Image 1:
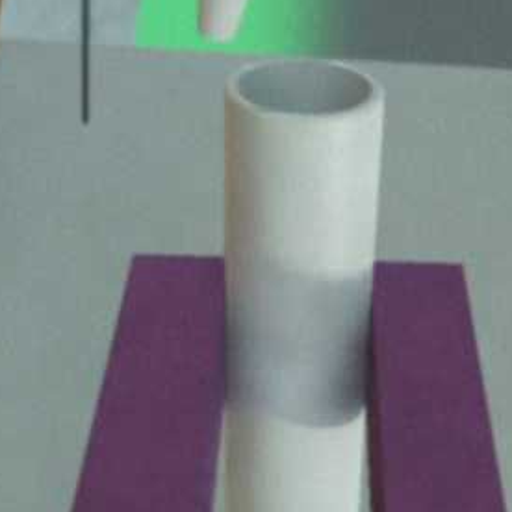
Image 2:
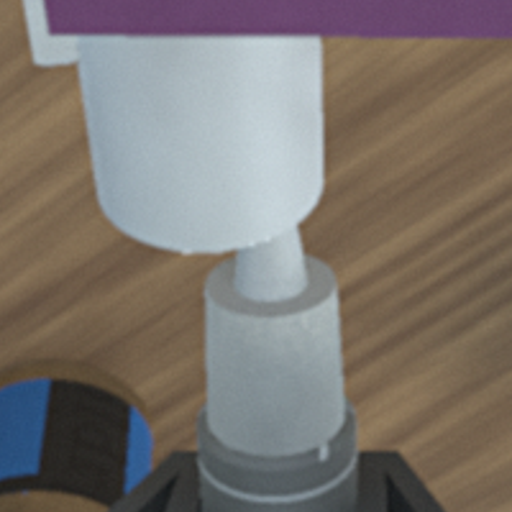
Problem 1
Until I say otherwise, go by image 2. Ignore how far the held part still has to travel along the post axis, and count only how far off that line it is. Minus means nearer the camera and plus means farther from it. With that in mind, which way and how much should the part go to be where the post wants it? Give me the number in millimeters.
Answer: +8 mm
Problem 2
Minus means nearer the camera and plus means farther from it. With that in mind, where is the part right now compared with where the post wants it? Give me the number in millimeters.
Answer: -8 mm
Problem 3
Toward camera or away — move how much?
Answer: 8 mm away from the camera.
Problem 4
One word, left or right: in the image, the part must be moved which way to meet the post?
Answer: right
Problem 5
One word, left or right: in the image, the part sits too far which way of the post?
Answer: left
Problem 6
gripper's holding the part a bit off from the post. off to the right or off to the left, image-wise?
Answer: to the left
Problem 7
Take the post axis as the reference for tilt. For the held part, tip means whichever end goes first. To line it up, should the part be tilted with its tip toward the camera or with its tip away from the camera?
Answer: Tilt it 10° with its tip toward the camera.
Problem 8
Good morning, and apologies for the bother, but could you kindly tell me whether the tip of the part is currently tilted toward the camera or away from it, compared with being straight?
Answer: Away
